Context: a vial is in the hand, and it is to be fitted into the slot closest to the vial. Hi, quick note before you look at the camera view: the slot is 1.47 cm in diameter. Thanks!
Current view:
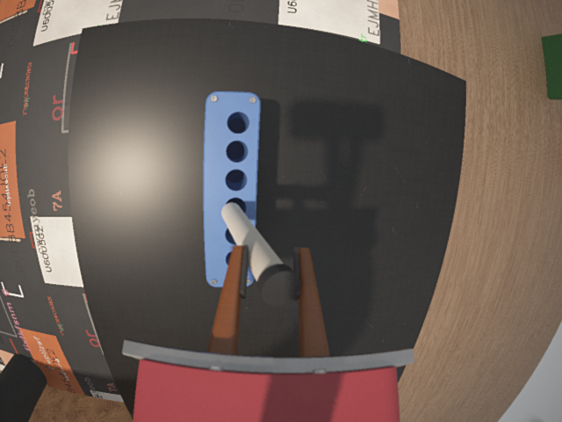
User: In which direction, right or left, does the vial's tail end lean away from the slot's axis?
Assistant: Right
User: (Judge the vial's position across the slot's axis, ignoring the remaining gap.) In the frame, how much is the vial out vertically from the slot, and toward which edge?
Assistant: 1.5 mm, toward the bottom edge
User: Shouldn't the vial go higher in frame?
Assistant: Yes
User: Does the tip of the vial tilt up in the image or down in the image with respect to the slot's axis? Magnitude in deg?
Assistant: Up, 5 deg
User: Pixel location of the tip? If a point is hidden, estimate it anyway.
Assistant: (230, 211)
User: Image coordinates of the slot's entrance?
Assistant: (235, 208)
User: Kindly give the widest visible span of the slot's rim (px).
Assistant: 21 px
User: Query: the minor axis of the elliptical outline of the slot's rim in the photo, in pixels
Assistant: 21 px
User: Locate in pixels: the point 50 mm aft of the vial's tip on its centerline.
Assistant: (251, 243)
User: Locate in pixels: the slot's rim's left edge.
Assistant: (224, 208)
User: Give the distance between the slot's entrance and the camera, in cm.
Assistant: 18.3 cm
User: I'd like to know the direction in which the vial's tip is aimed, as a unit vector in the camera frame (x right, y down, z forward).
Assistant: [-0.37, -0.32, 0.87]
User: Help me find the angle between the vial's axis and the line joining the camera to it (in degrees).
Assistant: 22 deg
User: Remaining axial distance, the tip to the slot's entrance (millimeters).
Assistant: Can't tell exactly when looking along the axis: probably 0 to 10 mm. A look from the side would settle it.
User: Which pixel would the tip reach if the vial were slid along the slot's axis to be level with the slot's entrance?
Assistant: (230, 210)
